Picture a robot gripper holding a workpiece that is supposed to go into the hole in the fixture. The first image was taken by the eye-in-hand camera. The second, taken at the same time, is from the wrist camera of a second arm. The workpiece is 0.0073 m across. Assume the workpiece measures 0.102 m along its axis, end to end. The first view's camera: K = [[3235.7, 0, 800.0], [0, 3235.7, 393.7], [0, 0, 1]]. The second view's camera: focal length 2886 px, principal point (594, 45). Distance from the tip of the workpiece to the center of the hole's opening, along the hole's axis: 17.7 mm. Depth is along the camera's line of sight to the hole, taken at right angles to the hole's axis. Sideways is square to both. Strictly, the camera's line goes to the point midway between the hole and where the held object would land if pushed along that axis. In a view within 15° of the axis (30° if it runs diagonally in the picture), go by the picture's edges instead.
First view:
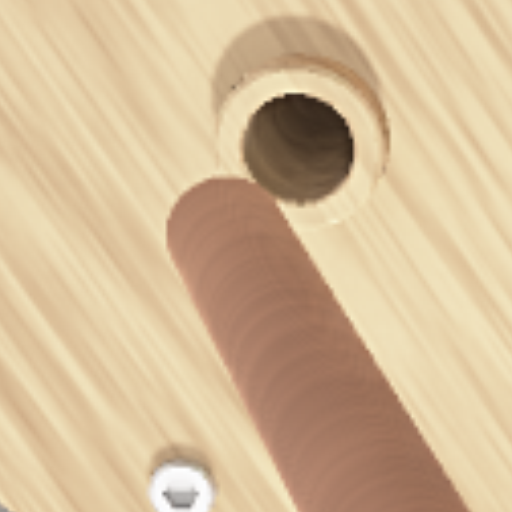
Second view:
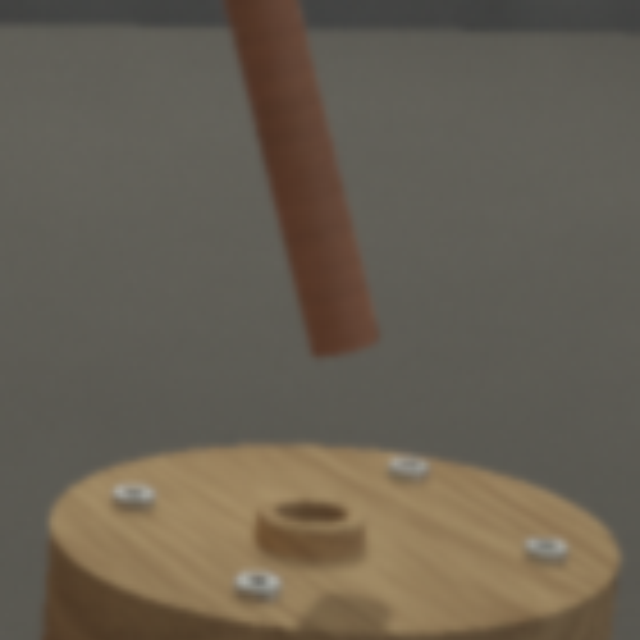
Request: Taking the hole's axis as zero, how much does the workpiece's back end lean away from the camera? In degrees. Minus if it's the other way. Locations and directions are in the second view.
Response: 3
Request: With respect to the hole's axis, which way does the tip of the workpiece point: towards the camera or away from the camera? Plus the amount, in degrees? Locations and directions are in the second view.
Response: Towards, 3 deg
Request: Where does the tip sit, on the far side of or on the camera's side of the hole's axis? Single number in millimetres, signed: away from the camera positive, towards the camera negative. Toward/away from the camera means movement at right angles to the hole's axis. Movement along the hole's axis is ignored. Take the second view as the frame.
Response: 0.9
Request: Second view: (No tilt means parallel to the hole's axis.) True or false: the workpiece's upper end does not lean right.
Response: true
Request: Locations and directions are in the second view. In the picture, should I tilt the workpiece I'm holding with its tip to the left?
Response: Yes
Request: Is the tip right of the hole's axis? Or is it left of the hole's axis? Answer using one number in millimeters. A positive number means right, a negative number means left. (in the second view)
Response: 2.1
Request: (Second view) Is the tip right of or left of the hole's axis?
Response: Right
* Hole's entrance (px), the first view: (297, 148)
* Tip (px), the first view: (225, 232)
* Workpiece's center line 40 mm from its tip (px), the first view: (353, 461)
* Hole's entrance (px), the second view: (311, 511)
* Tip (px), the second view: (346, 346)
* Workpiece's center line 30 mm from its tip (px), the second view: (277, 67)
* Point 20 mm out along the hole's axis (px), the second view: (327, 325)
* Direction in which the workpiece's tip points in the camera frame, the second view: [0.23, 0.97, 0.12]
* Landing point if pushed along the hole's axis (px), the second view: (331, 510)
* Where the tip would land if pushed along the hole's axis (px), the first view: (268, 162)
